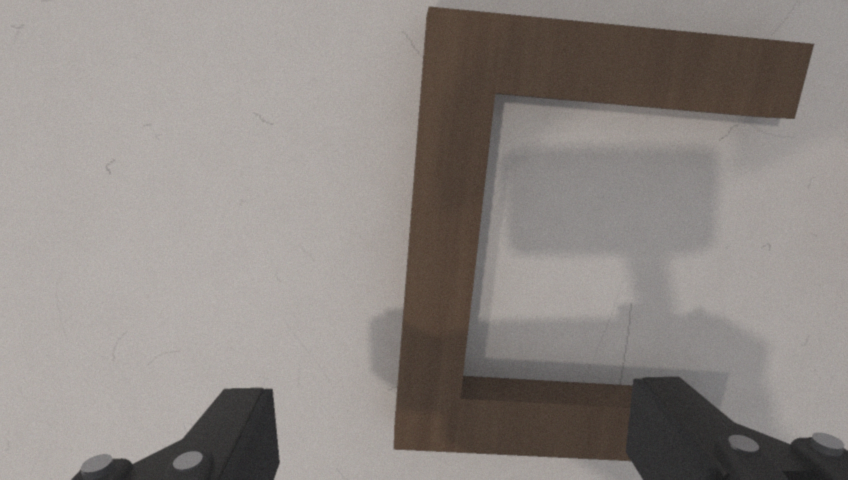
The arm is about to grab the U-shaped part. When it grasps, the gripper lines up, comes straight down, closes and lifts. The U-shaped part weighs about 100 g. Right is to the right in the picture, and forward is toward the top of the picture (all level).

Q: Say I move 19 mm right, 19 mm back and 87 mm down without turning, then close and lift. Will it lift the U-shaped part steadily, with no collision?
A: Yes.

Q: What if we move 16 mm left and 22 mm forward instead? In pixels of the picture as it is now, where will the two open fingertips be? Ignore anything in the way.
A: [193, 336] and [566, 327]

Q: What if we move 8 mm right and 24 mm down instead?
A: [327, 371] and [620, 364]
